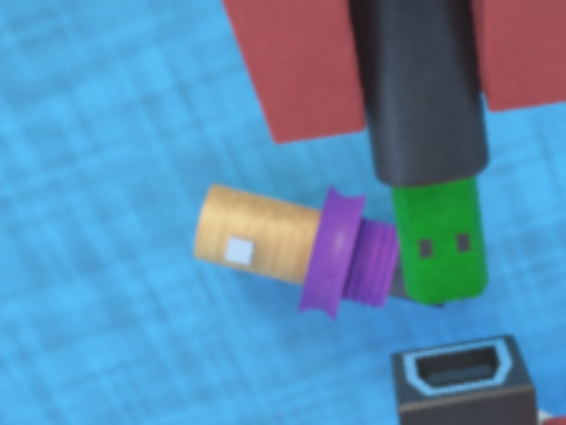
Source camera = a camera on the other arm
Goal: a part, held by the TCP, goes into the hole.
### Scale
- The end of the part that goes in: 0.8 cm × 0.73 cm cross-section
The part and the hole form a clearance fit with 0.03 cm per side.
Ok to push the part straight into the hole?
Yes. It's lined up and straight, so guide it straight in.
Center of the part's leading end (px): (447, 288)
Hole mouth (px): (458, 367)
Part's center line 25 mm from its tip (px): (412, 26)
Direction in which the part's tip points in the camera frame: [0.12, 0.92, 0.37]
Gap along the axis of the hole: 9 mm
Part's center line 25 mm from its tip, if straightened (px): (412, 26)
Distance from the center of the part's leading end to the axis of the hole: 0 mm
